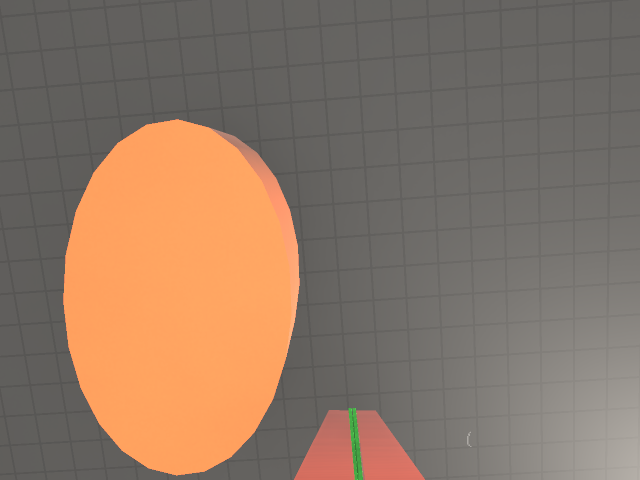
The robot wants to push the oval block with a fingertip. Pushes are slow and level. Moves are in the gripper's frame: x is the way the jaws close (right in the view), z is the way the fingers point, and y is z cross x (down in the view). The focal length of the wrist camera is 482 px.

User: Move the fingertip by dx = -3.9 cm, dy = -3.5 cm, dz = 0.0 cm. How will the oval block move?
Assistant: It slides, and turns clockwise by about 15° (seen from above).
